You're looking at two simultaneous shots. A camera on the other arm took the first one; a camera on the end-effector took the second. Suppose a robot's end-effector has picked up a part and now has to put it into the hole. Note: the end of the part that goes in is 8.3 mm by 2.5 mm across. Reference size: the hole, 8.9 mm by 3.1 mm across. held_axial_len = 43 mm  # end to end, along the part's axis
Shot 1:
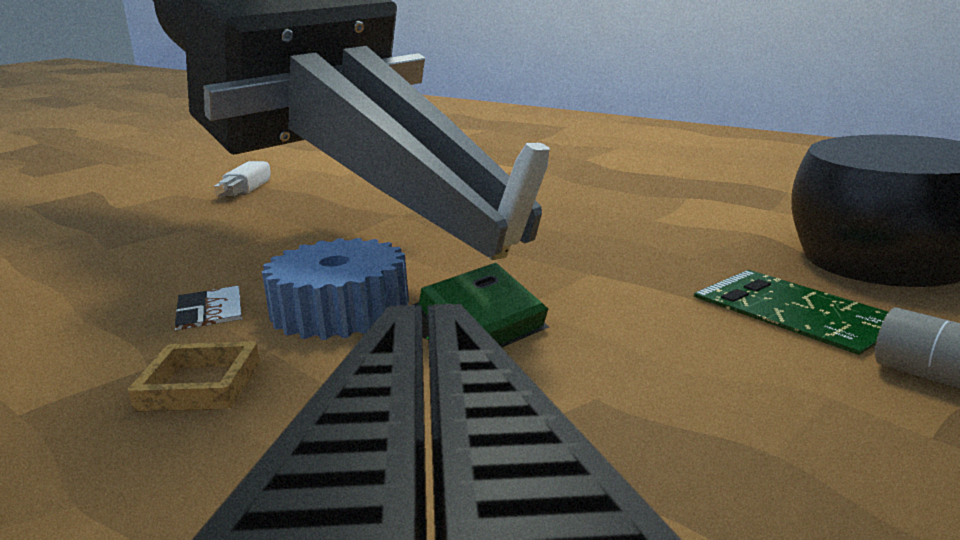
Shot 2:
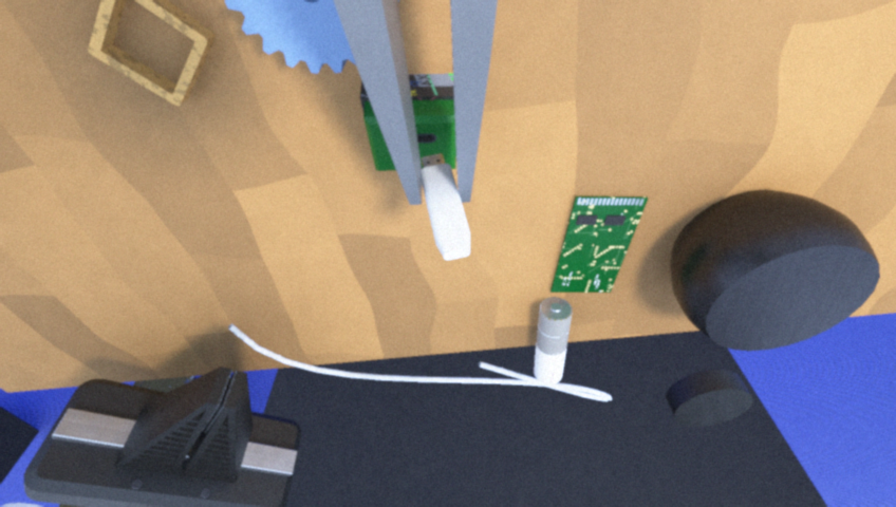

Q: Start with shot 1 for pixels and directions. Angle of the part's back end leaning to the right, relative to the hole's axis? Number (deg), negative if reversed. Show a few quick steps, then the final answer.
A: Tip at (497, 257)
30 mm back along its center line: (525, 181)
If it were straight, that would be at (514, 184)
The difference has a component of 9.9 px to the right
At about 3.02 px/mm, that's 9.9 / 3.02 = 3.3 mm
Its back end leans asin(3.3 / 30) = 6° that way, so its tip points to the left
Answer: 6
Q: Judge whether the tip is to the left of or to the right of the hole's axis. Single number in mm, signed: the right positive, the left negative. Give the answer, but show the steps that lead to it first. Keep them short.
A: Tip at (497, 257), hole at (485, 281)
Gap along the axis ≈ 9.7 mm
Pushed straight in, it lands at (492, 279)
Its miss has a component of 6.3 px to the right
Scale that way ≈ 2.8 px/mm
Offset = 6.3 / 2.8 = 2.2 mm
Answer: 2.2
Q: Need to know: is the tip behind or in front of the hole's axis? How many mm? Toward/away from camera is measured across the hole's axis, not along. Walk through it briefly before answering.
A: Shot 1: tip at (497, 257), hole at (485, 281)
Shot 2: tip at (431, 157), hole at (422, 138)
Let g be the gap along the axis, d the offset away from shot 1's camera, and s the offset to the right in shot 1
s ≈ 2.3 mm
In shot 1 it looks 9.3 mm out along the axis: 0.8 g + 0.6 d = 9.3
In shot 2 it looks 6.7 mm out along the axis: 0.72 g - 0.51 d + 0.48 s = 6.7
Solving: g = 9.6 mm, d = 2.6 mm
Answer: Behind, 2.6 mm
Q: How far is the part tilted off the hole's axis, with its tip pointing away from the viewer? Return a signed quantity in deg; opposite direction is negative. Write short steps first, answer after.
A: If it were straight, the part would be seen about 55° from end-on
It's seen about 64° from end-on
Its back end leans 64 - 55 = 9° away from the viewer, so its tip points toward the viewer
Answer: -9
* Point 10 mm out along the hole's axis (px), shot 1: (490, 259)
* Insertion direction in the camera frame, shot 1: [-0.17, 0.79, 0.59]
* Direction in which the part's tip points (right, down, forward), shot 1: [-0.30, 0.84, 0.46]
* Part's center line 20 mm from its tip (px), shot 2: (442, 198)
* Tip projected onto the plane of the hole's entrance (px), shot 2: (431, 138)
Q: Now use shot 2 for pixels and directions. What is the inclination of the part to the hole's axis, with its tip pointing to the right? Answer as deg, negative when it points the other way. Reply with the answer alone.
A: -11
